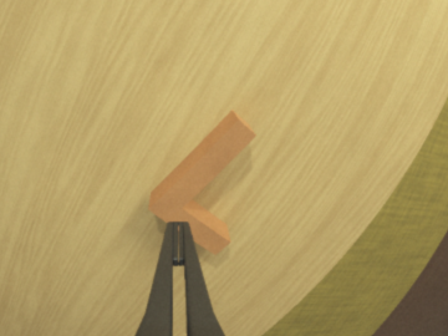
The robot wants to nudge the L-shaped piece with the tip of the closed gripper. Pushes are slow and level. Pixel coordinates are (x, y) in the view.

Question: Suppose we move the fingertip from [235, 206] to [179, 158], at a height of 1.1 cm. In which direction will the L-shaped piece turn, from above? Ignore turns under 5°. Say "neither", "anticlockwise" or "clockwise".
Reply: anticlockwise
